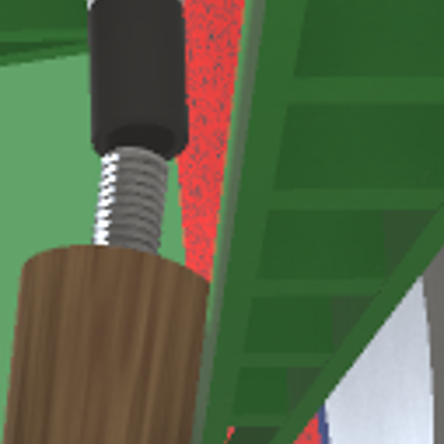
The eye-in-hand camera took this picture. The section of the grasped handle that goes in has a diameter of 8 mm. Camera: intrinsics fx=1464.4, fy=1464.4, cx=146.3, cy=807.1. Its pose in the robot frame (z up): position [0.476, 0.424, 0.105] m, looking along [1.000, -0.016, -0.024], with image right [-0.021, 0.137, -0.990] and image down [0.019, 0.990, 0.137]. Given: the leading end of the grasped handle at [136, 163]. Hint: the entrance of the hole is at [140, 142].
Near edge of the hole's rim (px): [139, 123]
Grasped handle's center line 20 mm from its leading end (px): [113, 334]
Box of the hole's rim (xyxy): [104, 123, 176, 160]
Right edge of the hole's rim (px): [176, 140]
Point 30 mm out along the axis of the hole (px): [149, 388]
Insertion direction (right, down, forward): [-0.04, -1.00, 0.05]
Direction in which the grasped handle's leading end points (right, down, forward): [0.13, -0.99, 0.05]
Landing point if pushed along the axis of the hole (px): [134, 110]
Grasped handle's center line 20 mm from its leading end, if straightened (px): [142, 334]
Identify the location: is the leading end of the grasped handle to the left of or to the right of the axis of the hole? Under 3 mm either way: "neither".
neither
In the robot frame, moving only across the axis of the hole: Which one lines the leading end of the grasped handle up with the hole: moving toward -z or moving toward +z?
-z
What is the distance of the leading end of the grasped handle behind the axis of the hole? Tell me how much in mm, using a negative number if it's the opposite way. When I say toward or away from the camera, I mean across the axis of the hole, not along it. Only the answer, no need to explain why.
-7.3
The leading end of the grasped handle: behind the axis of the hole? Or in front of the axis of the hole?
In front
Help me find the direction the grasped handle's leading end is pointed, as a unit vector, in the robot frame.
[0.02, -0.96, -0.27]
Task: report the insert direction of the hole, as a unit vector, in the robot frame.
[0.04, -0.99, -0.10]
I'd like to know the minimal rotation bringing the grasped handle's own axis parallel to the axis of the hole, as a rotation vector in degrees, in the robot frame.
[-10, 0, 1]
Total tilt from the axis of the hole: 10 deg
